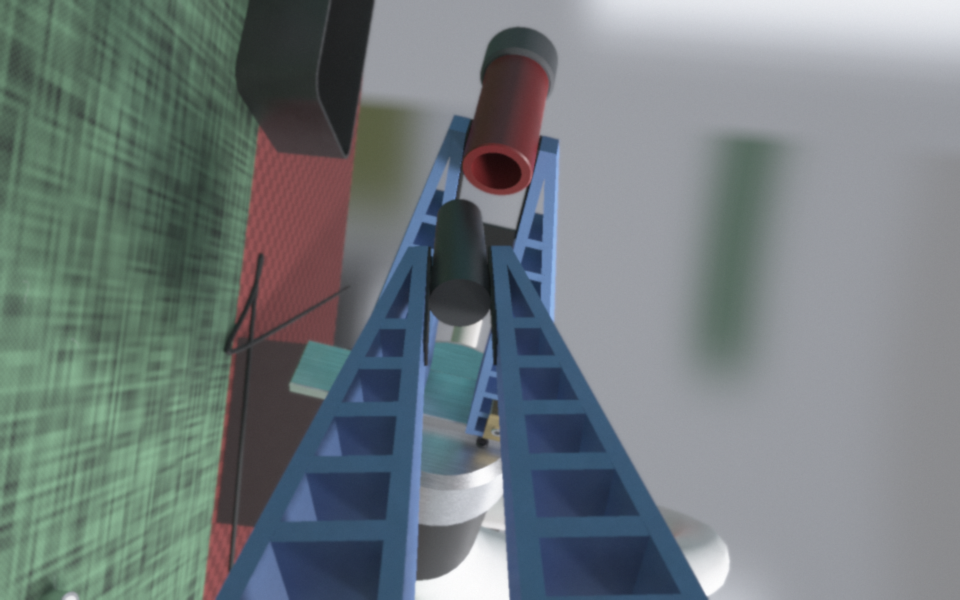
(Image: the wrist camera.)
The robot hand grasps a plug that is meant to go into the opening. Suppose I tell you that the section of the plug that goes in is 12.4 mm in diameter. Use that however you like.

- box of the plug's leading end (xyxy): [436, 198, 482, 237]
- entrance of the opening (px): [496, 171]

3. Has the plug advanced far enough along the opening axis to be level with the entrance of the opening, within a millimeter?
no
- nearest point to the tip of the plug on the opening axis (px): [489, 202]
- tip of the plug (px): [459, 218]

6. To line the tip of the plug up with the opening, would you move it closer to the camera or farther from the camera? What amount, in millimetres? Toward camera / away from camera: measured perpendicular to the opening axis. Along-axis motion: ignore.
8.5 mm closer
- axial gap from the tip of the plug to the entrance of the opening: 10.4 mm
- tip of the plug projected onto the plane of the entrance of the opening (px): [467, 188]
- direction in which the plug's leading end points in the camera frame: [-0.03, -0.63, 0.78]

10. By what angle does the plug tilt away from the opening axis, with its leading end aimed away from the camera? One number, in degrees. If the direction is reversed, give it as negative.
19

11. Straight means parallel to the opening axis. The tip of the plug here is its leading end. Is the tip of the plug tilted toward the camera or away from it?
away
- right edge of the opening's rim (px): [521, 177]
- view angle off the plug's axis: 32 degrees

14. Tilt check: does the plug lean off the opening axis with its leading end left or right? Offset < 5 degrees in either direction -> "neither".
left

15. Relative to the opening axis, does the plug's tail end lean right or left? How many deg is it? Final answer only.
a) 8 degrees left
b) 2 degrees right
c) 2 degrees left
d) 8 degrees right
d
